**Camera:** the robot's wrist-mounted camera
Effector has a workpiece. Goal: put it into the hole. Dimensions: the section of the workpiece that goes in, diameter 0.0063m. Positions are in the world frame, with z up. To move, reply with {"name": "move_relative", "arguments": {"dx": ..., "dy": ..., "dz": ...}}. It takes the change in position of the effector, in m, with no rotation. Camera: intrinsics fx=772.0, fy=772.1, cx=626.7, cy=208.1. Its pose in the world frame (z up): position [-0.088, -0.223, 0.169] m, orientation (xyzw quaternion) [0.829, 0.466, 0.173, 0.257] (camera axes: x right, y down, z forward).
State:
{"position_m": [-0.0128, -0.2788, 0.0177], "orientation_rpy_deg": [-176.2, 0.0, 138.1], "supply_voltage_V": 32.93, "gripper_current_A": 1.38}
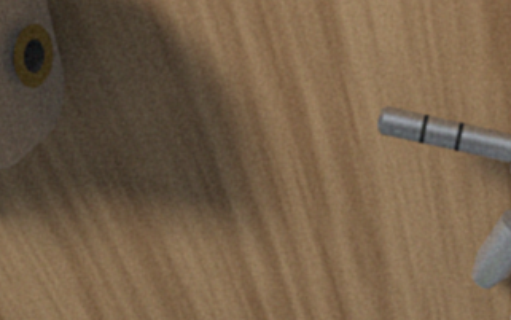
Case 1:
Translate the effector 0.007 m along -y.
{"name": "move_relative", "arguments": {"dx": 0.0000, "dy": -0.0070, "dz": 0.0000}}
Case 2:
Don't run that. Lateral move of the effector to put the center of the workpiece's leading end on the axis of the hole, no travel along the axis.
{"name": "move_relative", "arguments": {"dx": -0.0016, "dy": 0.0015, "dz": -0.0010}}
